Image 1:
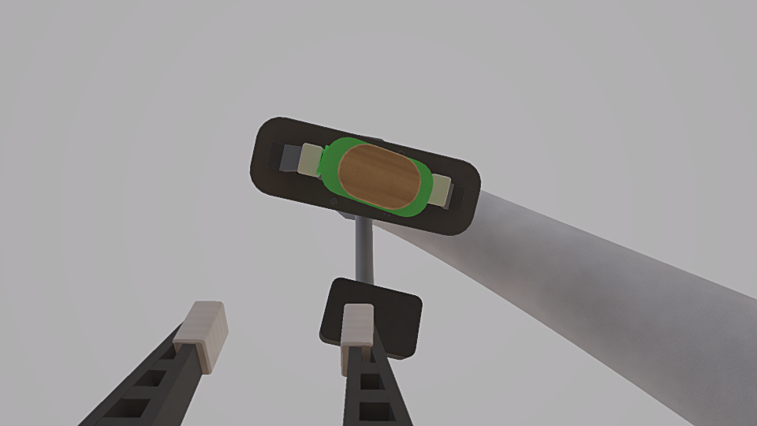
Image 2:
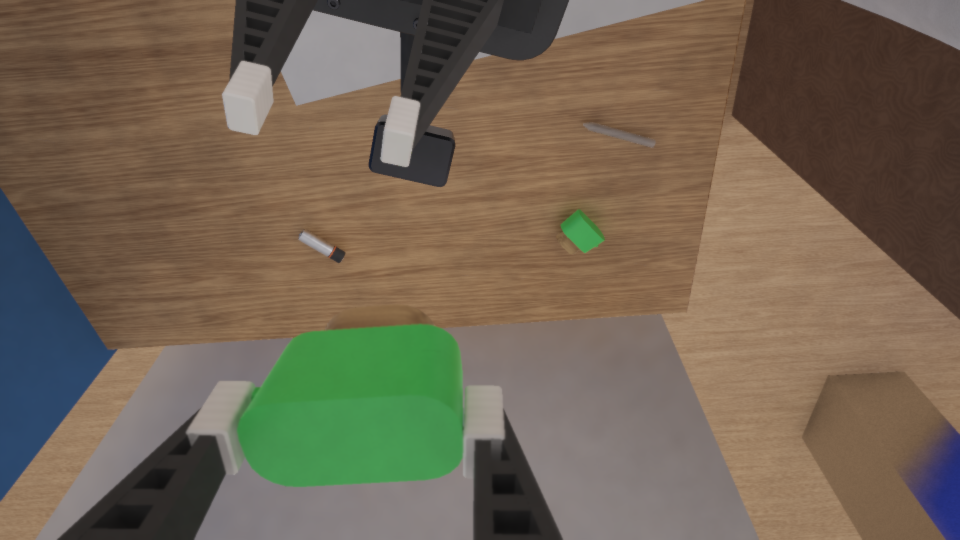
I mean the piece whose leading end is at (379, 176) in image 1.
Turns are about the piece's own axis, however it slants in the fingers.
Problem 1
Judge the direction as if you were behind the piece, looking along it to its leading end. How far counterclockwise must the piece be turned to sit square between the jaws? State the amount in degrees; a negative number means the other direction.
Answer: -6
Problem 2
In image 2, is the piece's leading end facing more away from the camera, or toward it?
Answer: Away
